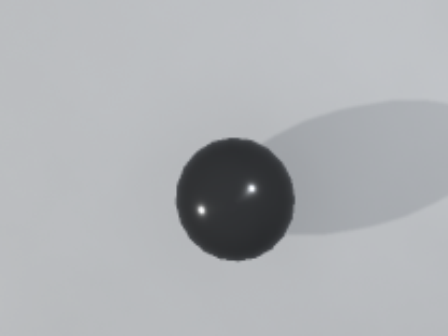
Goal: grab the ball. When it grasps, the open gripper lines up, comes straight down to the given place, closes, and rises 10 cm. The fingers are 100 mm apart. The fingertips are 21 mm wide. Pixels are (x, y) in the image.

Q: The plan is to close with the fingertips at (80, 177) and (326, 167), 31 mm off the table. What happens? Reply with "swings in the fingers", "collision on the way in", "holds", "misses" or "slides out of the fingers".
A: holds
